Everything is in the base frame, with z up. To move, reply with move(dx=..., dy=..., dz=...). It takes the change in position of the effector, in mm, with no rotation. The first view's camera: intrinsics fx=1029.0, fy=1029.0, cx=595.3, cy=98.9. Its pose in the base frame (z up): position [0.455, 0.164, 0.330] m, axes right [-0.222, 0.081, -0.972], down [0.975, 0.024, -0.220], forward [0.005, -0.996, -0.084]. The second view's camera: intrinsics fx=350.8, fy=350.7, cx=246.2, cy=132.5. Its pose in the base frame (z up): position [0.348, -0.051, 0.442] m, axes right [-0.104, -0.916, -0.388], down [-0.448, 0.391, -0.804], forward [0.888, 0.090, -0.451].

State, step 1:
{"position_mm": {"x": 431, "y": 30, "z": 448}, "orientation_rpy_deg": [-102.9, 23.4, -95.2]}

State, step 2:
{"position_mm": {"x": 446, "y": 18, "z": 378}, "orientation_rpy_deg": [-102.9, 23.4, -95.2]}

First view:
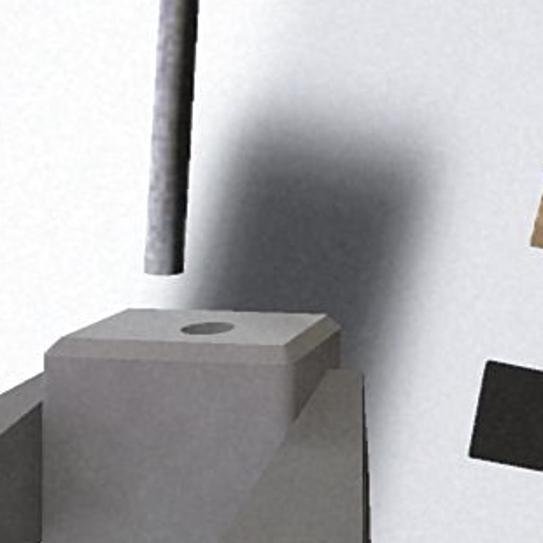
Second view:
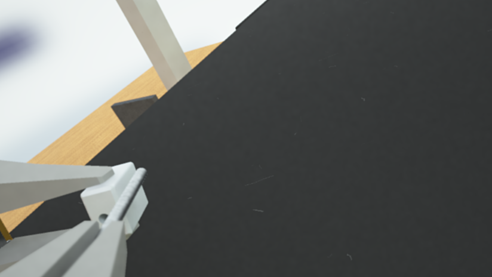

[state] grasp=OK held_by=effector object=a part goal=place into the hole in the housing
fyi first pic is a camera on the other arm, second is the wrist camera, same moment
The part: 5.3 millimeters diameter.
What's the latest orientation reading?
[-102.9, 23.4, -95.2]

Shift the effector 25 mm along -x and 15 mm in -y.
move(dx=-25, dy=-15, dz=0)

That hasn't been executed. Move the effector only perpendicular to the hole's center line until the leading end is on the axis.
move(dx=-3, dy=29, dz=-14)

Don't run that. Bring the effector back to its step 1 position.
move(dx=-15, dy=12, dz=70)
